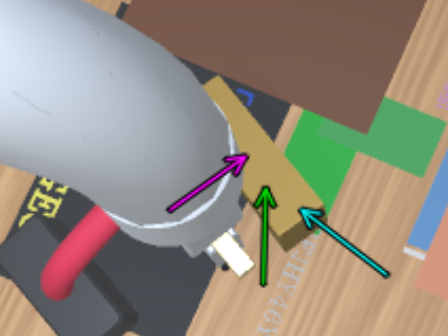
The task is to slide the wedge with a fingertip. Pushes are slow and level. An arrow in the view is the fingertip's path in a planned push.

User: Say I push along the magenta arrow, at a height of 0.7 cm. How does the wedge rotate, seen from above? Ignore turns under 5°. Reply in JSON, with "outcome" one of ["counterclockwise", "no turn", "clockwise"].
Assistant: {"outcome": "clockwise"}
